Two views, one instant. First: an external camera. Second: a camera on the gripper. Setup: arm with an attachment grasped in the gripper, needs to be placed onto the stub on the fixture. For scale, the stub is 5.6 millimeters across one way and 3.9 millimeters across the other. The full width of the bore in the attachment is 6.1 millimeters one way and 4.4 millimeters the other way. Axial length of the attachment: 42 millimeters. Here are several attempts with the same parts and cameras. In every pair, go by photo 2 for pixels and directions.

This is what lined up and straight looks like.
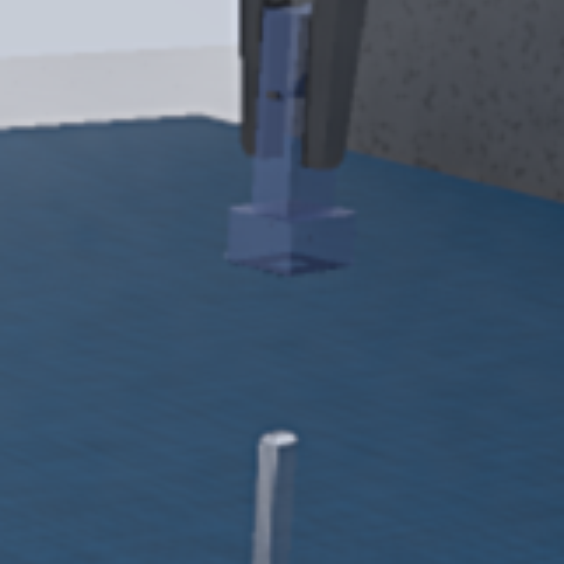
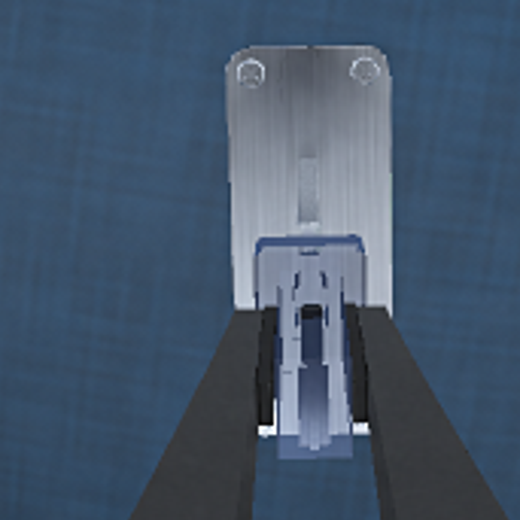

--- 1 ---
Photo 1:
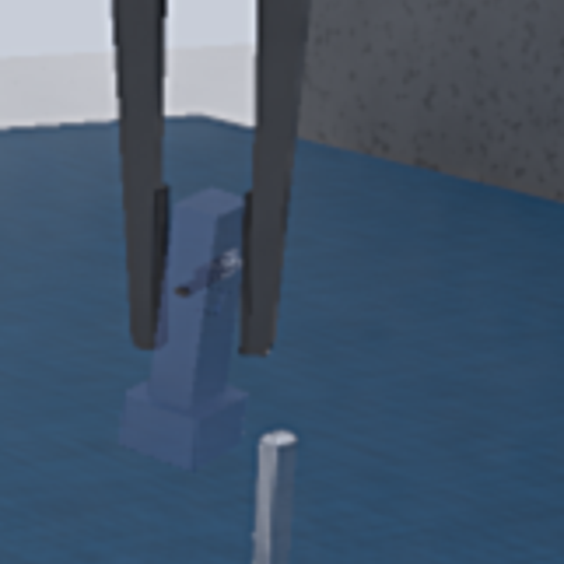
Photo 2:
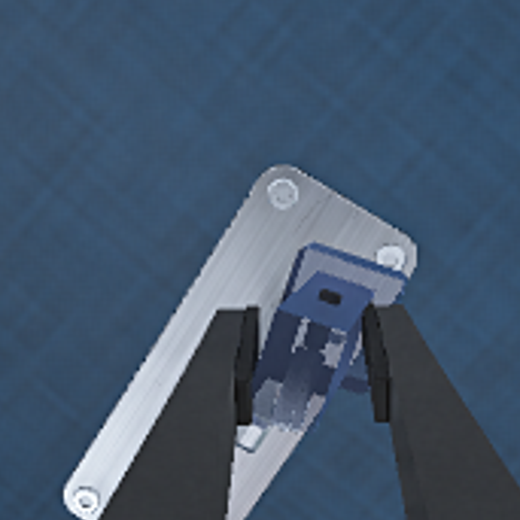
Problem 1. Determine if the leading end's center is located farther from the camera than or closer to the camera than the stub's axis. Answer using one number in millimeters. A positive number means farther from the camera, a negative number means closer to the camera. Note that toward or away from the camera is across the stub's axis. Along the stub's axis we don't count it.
-21.2

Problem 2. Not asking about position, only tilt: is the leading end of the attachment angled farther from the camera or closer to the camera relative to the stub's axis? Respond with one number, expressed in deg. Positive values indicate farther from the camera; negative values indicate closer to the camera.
7

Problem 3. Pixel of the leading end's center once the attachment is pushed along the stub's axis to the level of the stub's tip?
(340, 307)
